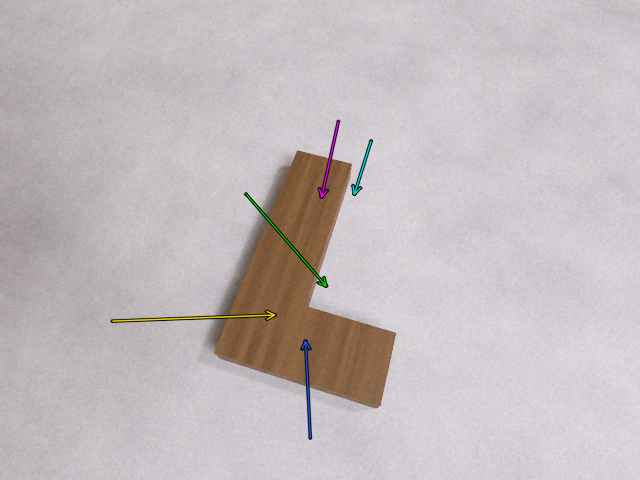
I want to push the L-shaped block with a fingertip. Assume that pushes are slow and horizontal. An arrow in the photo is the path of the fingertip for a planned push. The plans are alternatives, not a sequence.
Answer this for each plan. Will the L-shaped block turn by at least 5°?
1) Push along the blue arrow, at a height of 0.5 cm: No.
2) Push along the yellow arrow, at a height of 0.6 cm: Yes.
